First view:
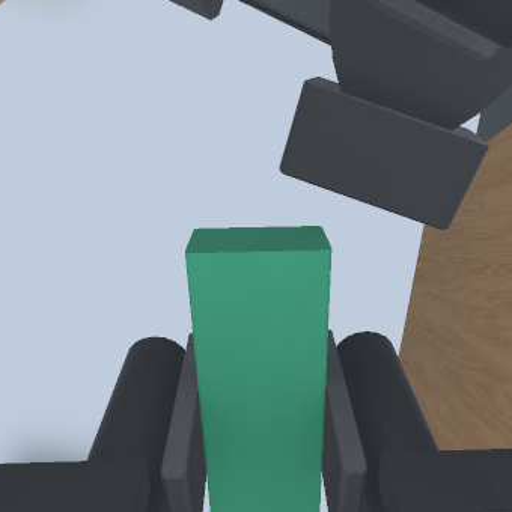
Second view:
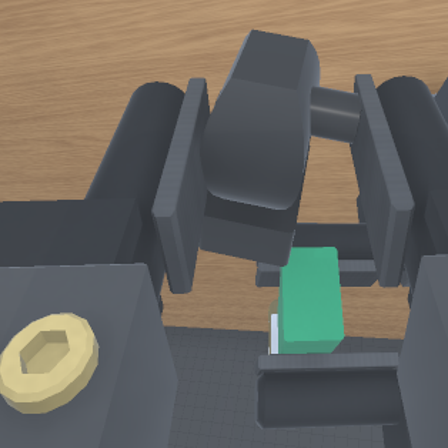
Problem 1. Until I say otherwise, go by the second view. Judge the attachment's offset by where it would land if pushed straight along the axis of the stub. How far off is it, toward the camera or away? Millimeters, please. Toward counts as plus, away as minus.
-11.8 mm

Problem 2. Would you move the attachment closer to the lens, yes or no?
Yes

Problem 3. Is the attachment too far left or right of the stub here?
left

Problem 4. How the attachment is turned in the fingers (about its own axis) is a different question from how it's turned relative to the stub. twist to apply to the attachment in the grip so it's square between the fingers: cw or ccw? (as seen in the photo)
ccw

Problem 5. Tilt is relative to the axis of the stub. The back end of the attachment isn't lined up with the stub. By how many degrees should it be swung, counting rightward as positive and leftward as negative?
-4°

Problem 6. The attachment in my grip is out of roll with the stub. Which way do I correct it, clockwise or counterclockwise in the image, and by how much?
Counterclockwise, by 12°.

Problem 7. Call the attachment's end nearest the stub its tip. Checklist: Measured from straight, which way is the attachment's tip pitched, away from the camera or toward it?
The tip is pitched 17° toward the camera.

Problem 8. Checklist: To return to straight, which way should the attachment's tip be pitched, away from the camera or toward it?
The tip should be pitched 17° away from the camera.
